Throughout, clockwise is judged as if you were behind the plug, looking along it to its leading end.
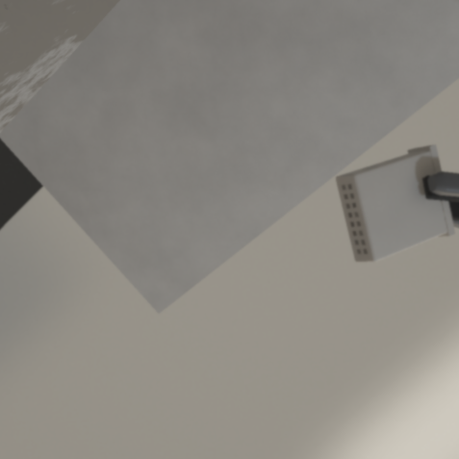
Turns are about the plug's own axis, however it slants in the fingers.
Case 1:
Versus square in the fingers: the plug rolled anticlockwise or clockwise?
anticlockwise

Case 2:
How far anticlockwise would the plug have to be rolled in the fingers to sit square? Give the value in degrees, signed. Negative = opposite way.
-17
